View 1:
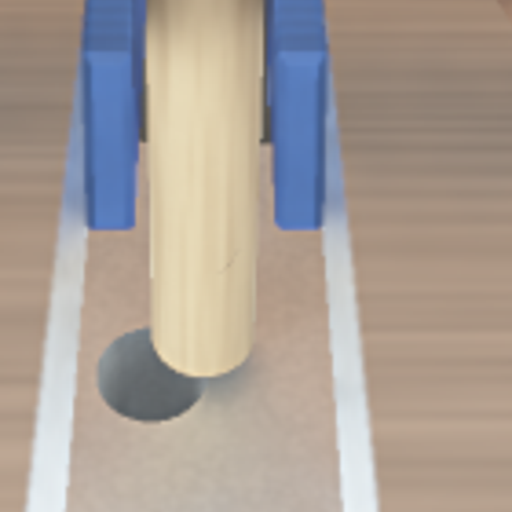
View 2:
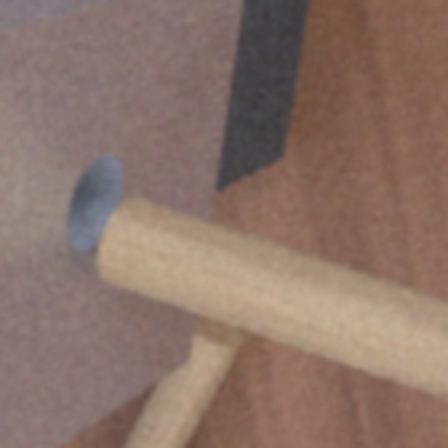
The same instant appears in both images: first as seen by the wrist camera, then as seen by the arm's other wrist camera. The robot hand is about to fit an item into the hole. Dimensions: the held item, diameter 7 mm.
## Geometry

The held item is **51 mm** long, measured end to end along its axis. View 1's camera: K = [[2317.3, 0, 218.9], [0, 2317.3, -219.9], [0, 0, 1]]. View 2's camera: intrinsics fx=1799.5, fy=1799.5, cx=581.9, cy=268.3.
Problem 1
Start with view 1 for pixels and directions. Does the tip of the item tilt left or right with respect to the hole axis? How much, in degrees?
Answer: 0°
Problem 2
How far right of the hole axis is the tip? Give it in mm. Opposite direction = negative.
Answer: 3.5
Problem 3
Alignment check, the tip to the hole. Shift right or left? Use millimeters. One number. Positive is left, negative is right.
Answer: 3.5
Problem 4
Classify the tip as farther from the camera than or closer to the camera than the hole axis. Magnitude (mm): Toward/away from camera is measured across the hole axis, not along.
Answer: 2.2 mm farther
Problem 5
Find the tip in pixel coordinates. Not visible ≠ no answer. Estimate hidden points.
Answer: [203, 333]
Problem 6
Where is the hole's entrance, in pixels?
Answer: [152, 373]
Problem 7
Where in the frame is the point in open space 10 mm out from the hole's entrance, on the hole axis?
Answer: [149, 283]
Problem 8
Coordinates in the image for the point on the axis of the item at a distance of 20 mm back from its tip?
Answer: [204, 141]
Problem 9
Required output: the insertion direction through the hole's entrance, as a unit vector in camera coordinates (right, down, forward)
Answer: [0.00, 0.75, 0.66]
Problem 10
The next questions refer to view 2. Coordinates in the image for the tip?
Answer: [122, 239]
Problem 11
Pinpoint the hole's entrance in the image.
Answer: [95, 201]
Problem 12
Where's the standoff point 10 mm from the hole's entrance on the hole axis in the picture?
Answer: [211, 239]
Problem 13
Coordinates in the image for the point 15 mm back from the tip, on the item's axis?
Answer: [294, 298]
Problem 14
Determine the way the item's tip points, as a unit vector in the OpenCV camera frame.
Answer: [-0.93, -0.30, 0.21]
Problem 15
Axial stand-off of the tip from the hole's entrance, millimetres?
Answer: 1.4 mm
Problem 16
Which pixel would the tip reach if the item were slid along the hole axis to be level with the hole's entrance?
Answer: [106, 234]
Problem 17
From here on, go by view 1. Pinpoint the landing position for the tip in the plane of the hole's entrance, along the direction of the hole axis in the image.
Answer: [203, 345]
